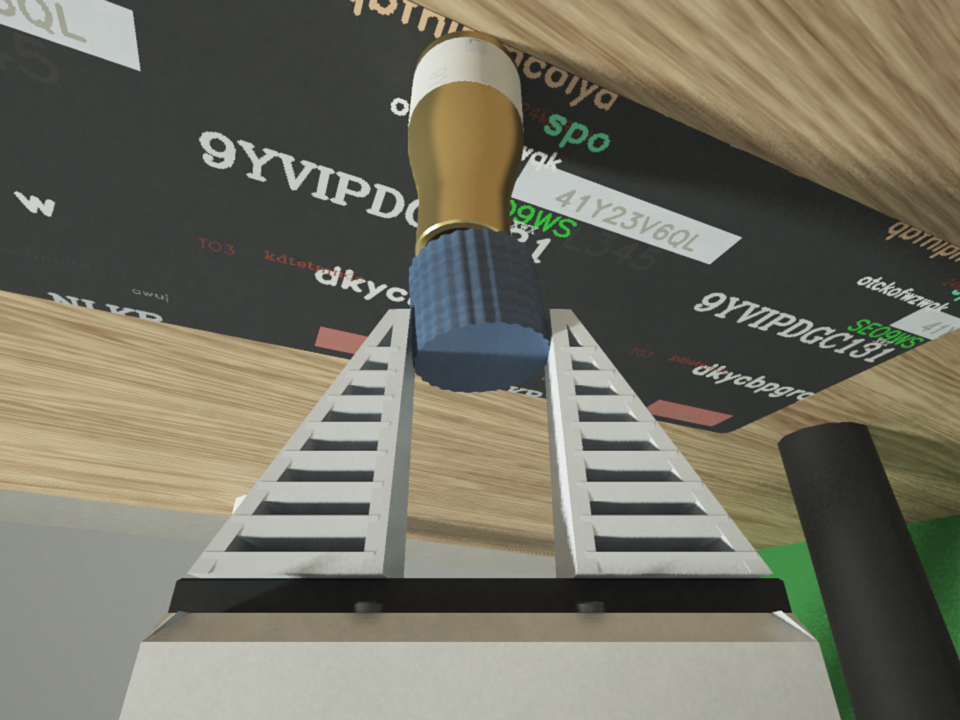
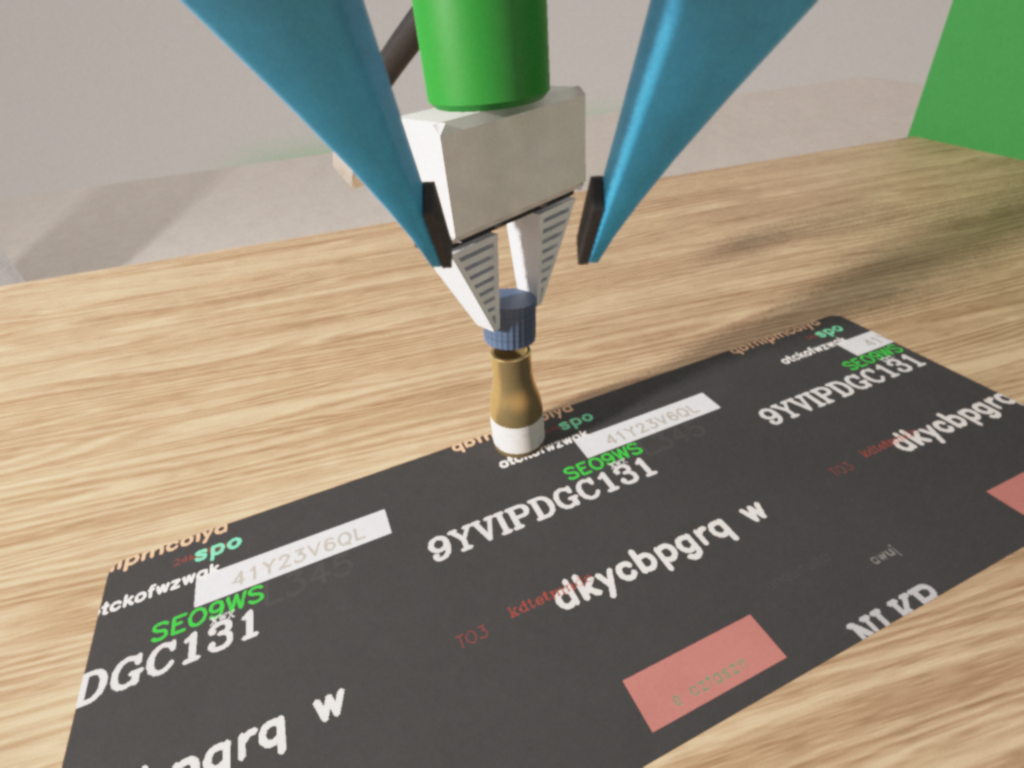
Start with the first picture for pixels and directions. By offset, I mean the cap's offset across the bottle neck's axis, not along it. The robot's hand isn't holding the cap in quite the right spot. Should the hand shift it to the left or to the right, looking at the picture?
It should shift it to the left.

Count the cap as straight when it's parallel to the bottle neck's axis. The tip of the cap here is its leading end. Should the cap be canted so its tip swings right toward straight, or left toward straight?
Right

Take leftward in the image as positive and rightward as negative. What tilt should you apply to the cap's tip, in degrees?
-6°

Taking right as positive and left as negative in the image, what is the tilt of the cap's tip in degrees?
-6°

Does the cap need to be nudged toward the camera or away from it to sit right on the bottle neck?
Away from it
